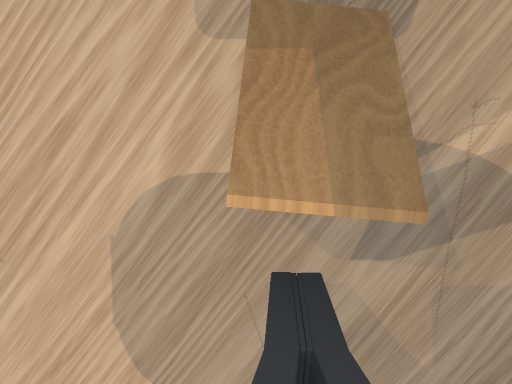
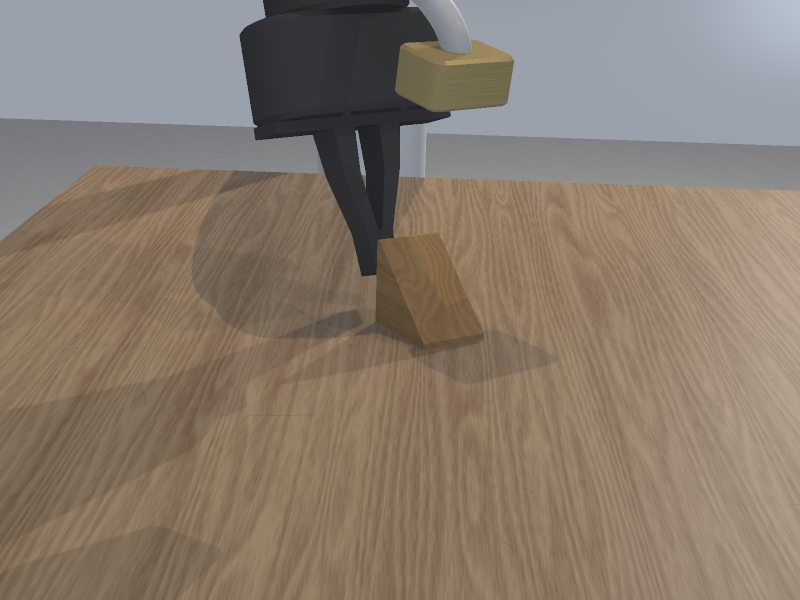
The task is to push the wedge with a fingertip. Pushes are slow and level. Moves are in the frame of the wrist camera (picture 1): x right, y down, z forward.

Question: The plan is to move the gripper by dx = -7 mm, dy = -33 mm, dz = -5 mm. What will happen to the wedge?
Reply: It slides, and turns clockwise by about 20° (seen from above).

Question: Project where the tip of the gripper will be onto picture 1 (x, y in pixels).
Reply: (263, 155)

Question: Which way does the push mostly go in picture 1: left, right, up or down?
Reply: up

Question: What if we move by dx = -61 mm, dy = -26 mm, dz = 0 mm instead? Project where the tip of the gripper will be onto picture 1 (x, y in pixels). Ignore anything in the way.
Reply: (39, 189)
